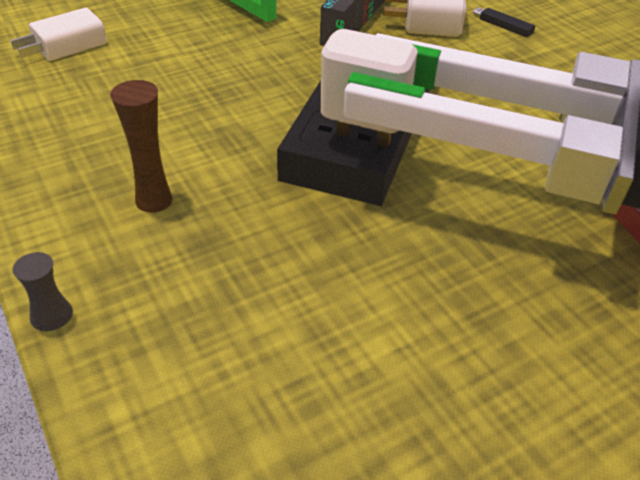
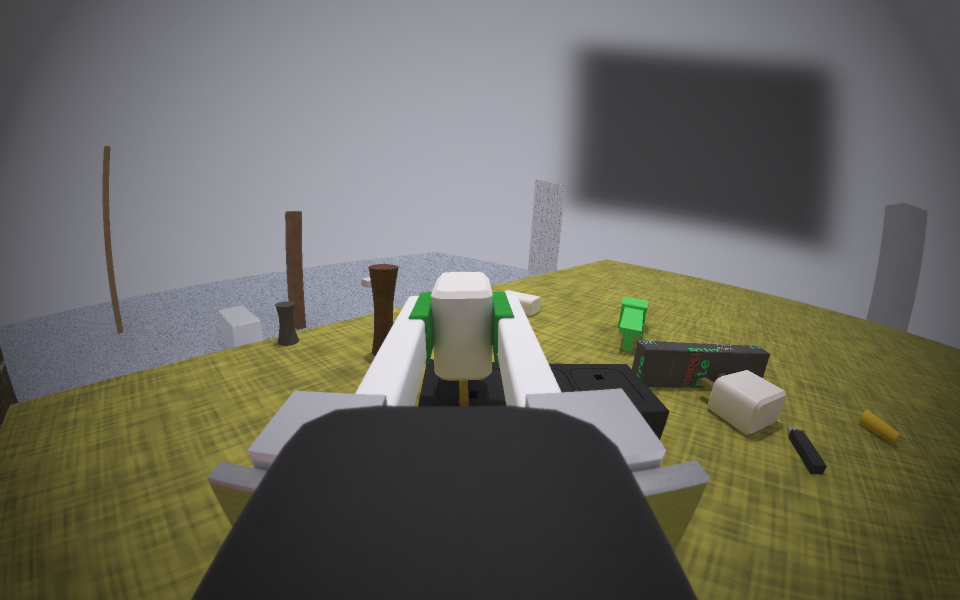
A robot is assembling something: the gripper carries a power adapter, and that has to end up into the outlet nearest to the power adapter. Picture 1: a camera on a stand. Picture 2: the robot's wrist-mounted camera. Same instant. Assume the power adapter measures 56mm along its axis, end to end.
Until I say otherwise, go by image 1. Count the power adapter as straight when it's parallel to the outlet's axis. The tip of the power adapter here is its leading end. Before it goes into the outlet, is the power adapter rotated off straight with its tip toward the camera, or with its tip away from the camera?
It's rotated with its tip away from the camera.

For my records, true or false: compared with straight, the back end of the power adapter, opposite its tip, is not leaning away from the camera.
True

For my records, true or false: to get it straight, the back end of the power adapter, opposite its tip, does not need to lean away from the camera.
False

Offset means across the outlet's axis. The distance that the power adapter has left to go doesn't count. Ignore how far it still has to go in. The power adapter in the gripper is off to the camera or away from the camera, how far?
To the camera, 7 mm.

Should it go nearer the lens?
No

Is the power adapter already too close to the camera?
Yes

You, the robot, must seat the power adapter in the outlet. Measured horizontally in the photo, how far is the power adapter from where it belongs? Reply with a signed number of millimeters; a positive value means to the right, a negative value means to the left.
+10 mm
